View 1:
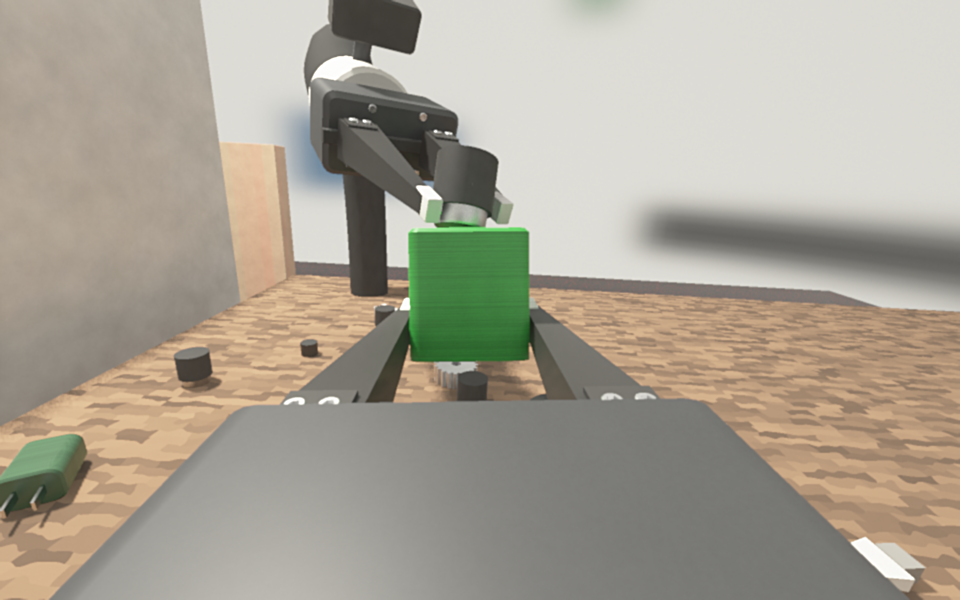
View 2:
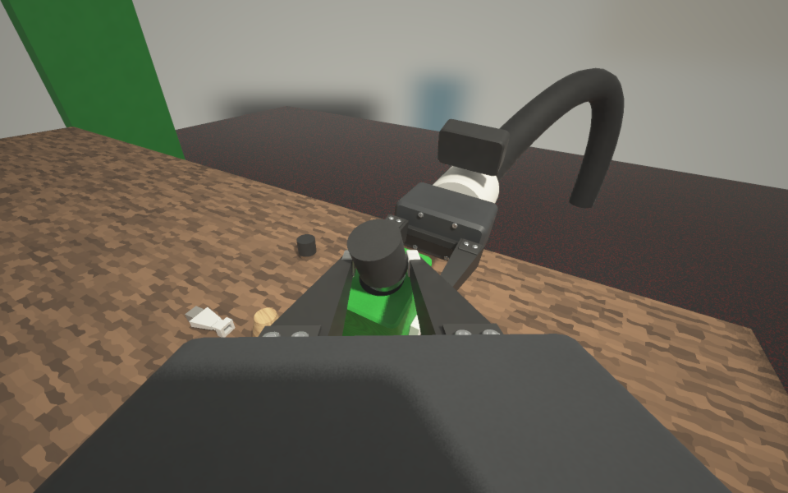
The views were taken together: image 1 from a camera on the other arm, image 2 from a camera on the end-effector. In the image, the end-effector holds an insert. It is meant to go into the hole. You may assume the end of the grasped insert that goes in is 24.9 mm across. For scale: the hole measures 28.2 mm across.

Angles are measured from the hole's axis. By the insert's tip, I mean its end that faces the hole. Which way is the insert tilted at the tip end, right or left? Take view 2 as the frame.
Right
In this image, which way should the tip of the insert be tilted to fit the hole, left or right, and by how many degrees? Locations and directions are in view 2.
Left, 9.4 degrees
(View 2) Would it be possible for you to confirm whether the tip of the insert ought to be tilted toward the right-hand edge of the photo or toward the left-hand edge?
It ought to be tilted toward the left-hand edge.
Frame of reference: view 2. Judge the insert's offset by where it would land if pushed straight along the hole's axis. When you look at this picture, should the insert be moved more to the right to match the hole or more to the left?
left
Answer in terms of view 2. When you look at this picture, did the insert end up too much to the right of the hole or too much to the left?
right
